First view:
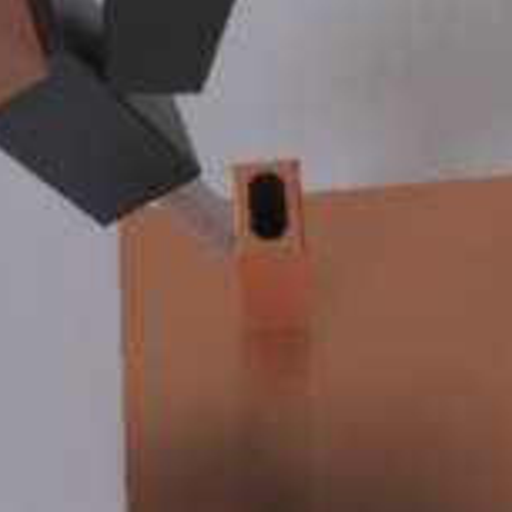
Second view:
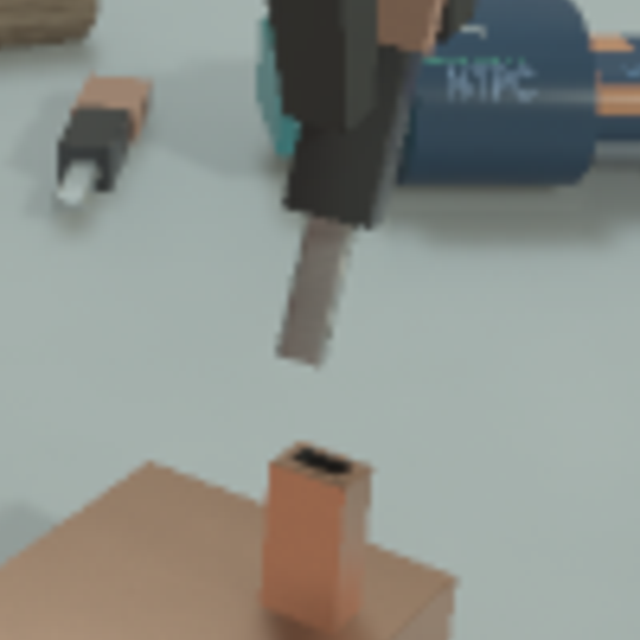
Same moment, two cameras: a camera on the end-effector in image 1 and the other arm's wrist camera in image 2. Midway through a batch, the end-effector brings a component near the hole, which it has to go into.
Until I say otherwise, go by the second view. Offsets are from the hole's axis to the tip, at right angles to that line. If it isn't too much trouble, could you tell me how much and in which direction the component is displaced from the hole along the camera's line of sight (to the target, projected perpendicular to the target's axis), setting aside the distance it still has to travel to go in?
6 mm away from the camera
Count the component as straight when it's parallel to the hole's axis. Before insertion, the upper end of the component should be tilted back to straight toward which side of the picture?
Left
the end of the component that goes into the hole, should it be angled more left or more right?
right
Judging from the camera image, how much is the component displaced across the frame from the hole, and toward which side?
3 mm toward the left
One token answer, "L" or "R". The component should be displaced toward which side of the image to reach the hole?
R
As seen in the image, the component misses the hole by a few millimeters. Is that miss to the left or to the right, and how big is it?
To the left, 3 mm
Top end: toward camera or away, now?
away
